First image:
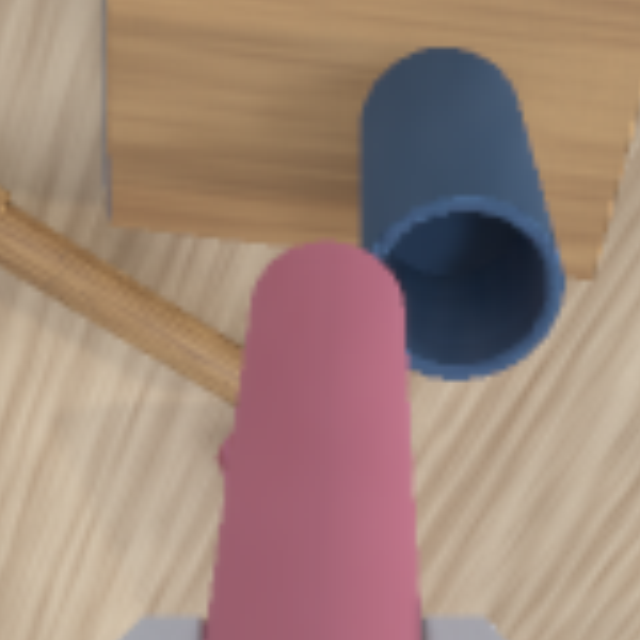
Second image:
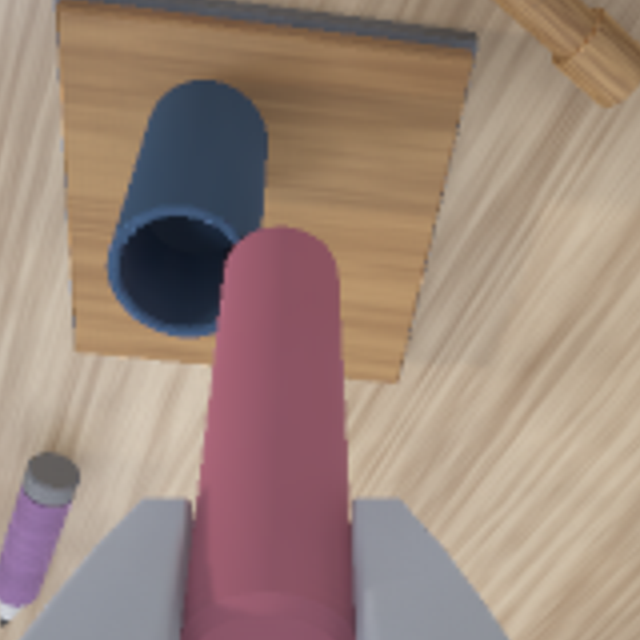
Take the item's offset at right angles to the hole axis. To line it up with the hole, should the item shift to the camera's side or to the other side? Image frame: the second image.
the other side
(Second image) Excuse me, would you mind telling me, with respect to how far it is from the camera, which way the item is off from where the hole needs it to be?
Too near the camera
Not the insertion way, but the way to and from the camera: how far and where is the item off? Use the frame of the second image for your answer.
4.4 mm too close to the camera
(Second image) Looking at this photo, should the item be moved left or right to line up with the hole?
It should be moved left.
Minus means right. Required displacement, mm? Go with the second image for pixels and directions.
20.2 mm
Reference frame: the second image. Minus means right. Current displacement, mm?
-20.2 mm
